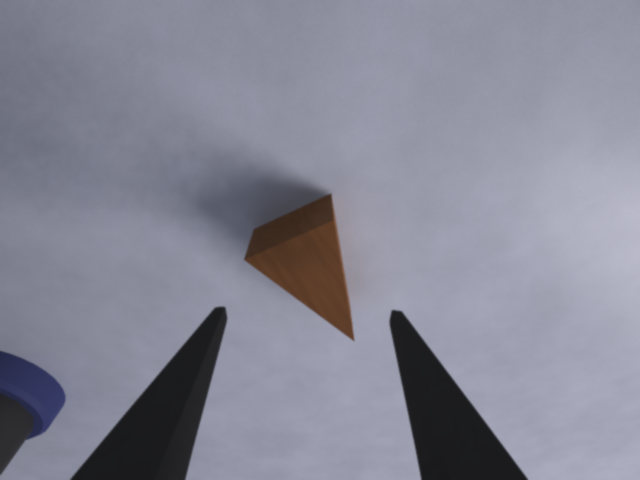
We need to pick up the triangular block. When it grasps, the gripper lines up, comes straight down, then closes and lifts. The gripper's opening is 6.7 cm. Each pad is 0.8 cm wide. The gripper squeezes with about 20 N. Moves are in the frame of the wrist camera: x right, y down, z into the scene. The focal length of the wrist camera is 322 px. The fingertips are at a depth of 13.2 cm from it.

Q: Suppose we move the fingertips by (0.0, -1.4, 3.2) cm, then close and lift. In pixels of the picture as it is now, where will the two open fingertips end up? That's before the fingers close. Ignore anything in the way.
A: (244, 270) and (376, 273)

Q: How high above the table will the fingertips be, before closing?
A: 1.8 cm

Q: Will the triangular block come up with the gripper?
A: Yes.

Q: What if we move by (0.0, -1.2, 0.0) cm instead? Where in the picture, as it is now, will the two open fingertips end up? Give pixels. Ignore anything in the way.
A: (226, 282) and (390, 286)

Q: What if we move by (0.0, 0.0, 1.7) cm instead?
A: (237, 304) and (382, 307)
